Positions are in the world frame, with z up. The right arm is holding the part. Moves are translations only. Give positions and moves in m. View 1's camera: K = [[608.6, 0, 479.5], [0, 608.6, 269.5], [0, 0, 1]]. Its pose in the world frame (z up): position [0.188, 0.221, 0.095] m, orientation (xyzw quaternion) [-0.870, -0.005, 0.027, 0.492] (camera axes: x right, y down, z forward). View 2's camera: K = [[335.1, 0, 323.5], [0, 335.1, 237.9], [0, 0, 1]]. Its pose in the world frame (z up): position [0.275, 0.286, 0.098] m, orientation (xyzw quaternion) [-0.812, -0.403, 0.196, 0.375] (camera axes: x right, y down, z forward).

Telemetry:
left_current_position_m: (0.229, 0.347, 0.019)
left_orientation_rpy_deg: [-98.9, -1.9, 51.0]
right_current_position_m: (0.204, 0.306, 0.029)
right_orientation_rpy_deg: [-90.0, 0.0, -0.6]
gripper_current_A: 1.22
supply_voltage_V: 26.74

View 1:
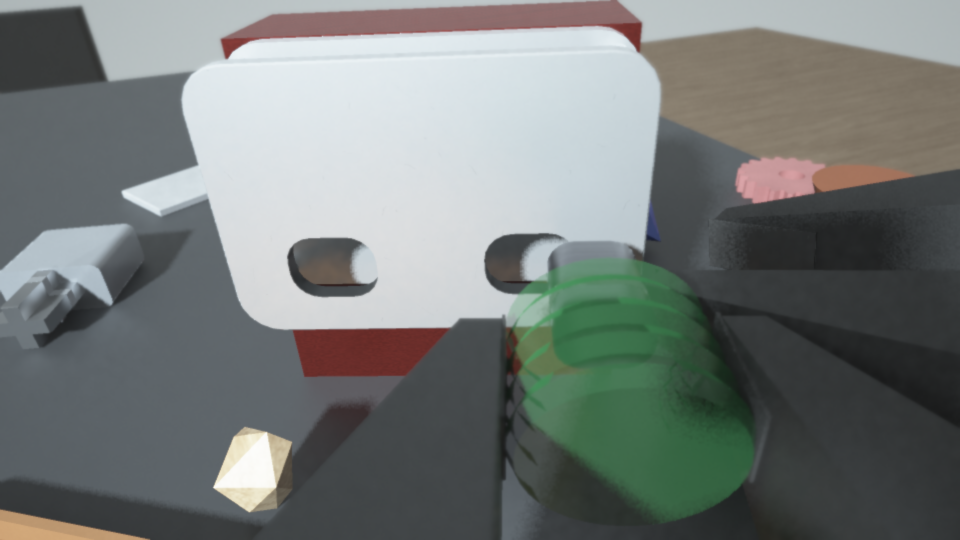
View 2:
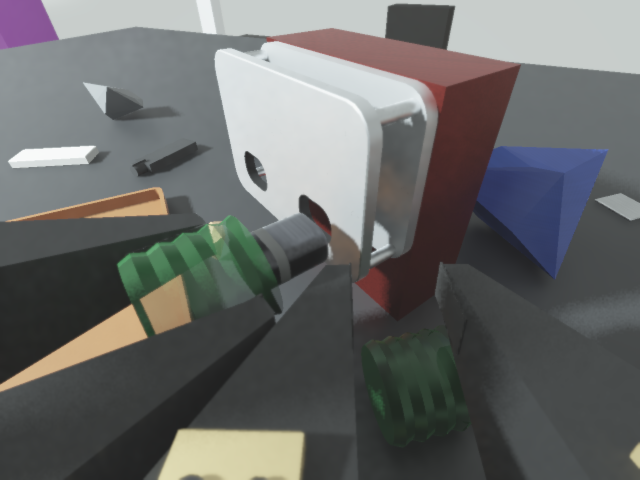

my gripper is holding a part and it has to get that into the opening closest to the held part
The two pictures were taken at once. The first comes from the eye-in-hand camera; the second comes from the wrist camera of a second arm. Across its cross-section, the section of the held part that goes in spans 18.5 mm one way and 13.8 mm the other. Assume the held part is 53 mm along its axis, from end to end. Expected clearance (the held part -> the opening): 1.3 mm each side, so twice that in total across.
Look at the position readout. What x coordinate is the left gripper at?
0.229

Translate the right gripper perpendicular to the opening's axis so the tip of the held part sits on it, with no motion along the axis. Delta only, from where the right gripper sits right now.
(-0.013, 0.000, -0.005)

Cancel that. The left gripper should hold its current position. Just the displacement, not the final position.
(0.000, 0.000, 0.000)
